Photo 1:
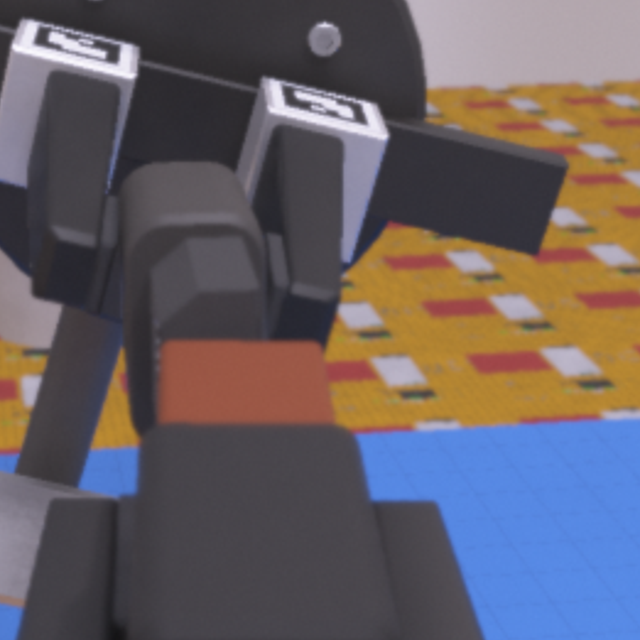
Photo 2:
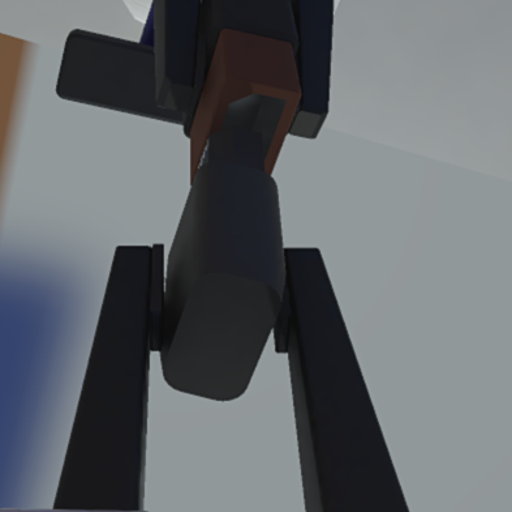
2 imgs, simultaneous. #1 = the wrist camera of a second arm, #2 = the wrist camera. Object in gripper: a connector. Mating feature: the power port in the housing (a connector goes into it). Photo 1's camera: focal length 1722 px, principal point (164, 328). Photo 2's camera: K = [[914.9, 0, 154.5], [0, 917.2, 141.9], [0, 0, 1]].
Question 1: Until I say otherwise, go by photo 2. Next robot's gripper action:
Tilt the connector's tail end 5.7 degrees to the far side, pivoting on its tip. Move the connector 5 mm right and 5 mm to the near side. Then guide it straight in.
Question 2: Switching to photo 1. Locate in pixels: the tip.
(210, 397)
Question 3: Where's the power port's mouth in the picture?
(238, 469)
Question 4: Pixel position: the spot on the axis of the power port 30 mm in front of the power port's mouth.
(229, 341)
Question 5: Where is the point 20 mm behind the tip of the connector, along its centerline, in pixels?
(195, 329)
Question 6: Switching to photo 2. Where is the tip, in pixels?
(221, 173)
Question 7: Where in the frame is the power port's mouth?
(244, 142)
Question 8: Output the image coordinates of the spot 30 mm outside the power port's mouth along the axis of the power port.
(253, 246)
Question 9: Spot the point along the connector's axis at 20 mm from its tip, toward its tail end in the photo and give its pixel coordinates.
(221, 232)
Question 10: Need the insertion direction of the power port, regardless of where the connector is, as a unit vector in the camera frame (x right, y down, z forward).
[0.03, -0.56, 0.83]
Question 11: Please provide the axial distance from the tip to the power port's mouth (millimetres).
2 mm
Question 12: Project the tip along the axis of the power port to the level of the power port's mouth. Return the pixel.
(221, 166)
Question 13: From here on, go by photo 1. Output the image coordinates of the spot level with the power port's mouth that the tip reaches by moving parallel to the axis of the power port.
(210, 407)
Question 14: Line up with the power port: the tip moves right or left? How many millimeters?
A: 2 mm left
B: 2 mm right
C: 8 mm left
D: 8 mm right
B
